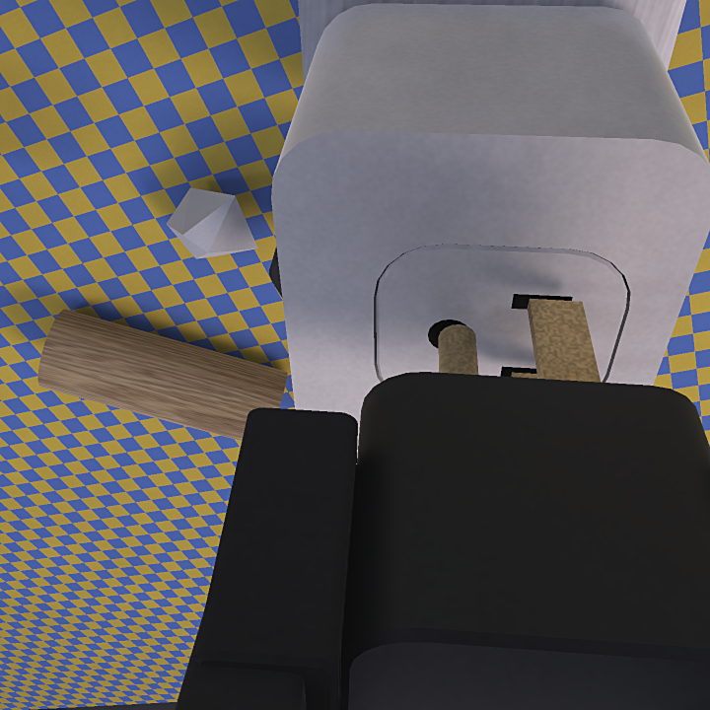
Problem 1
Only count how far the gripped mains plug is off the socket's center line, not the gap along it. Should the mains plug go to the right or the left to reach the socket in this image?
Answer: The left
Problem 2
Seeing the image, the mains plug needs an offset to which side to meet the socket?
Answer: The left
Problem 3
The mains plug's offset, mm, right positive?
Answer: 1 mm
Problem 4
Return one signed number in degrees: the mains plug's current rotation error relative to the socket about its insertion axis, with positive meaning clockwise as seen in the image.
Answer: 2
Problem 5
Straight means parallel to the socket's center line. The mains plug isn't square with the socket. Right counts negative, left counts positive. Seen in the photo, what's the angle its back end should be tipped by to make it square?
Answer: 2°
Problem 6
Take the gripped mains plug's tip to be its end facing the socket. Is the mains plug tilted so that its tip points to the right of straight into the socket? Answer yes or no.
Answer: no
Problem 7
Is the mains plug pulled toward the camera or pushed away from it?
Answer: pulled
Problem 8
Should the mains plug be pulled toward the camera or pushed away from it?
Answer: pushed
